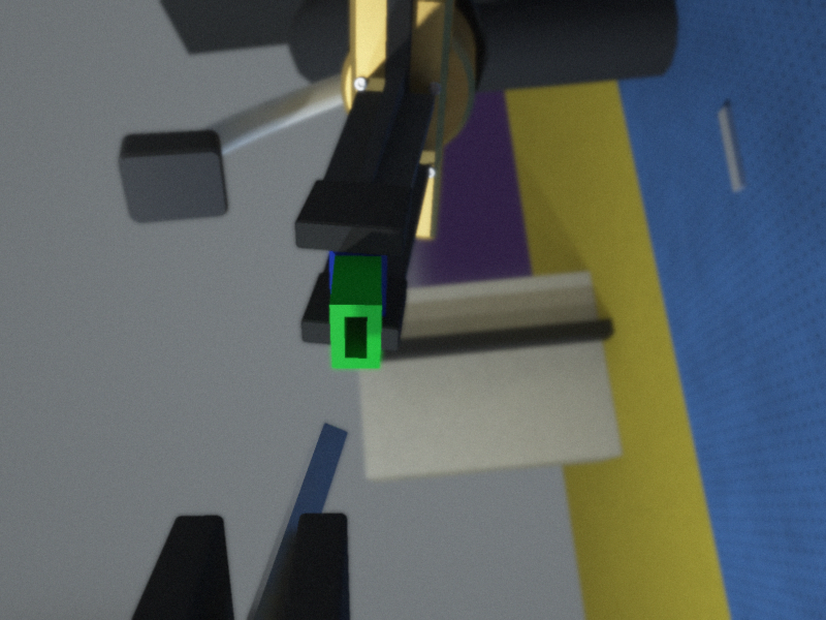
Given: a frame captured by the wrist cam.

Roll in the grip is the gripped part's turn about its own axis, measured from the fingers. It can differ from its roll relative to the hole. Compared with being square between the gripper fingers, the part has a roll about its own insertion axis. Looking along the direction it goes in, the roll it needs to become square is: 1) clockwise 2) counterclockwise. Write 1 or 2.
2
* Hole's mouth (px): [355, 337]
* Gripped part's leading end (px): [328, 440]
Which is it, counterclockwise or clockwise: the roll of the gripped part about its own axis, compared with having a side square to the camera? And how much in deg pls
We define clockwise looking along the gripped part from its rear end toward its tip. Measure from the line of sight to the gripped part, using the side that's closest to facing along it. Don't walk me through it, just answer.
6.6° clockwise
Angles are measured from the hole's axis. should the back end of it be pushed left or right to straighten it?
right
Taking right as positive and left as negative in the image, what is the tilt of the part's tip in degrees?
13.0°
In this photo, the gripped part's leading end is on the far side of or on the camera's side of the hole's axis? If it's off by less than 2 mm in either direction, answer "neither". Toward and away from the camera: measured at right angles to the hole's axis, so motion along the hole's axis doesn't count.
Far side
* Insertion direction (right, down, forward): [-0.03, -0.57, 0.82]
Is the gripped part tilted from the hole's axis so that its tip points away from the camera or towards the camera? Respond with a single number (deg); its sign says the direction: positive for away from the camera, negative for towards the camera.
-12.7
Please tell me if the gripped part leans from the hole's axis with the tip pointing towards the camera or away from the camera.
Towards
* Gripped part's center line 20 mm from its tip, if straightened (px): [320, 528]
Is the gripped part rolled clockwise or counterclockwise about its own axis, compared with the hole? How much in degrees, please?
20.4° clockwise
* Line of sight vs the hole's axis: 37.3°
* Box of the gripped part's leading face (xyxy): [308, 421, 348, 457]
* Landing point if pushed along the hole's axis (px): [336, 345]
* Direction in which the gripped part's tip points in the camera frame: [0.21, -0.70, 0.68]
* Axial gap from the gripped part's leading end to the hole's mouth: 29.2 mm
